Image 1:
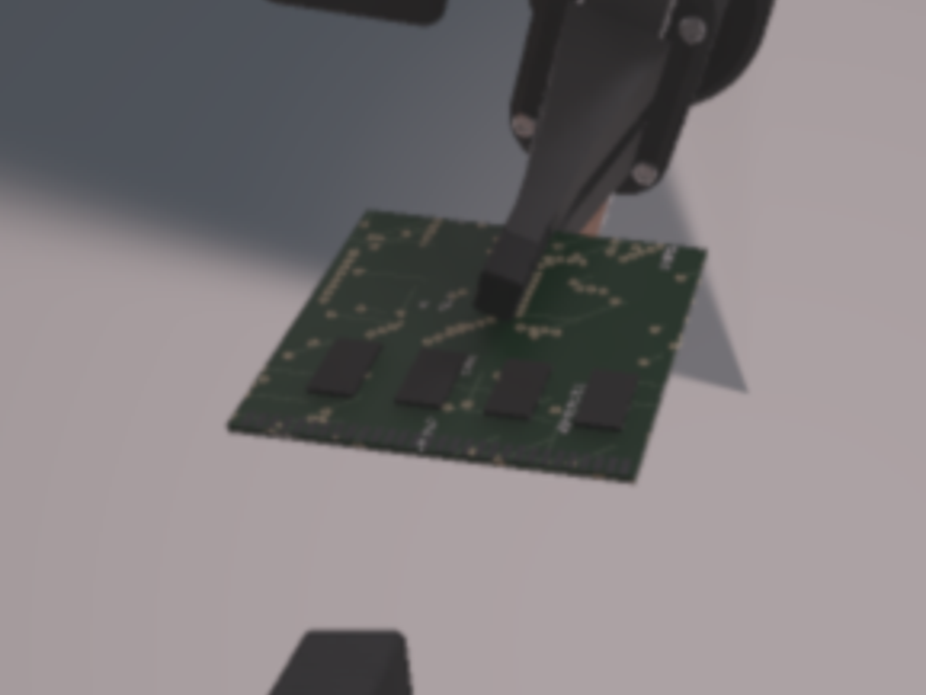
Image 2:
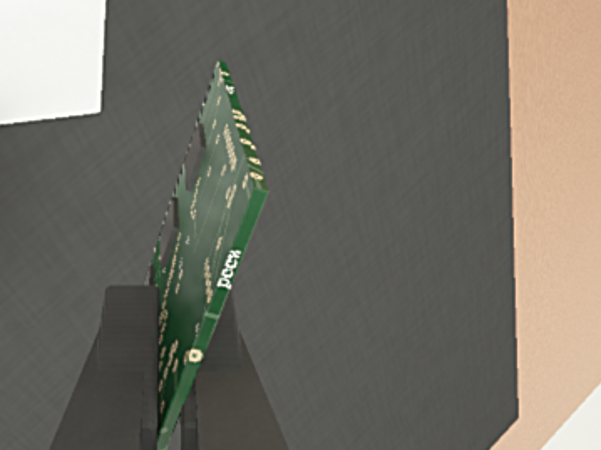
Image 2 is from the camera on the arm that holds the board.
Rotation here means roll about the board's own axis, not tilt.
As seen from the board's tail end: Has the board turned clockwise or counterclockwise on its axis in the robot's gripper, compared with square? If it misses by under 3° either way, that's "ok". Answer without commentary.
clockwise
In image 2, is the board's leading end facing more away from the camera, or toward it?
away
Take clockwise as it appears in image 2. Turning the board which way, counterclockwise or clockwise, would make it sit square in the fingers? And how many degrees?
counterclockwise, 17°
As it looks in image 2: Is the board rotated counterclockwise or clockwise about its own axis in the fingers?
clockwise
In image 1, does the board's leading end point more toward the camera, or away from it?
toward
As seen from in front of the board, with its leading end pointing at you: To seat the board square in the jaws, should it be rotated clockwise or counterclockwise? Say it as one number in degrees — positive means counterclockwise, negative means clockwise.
-17
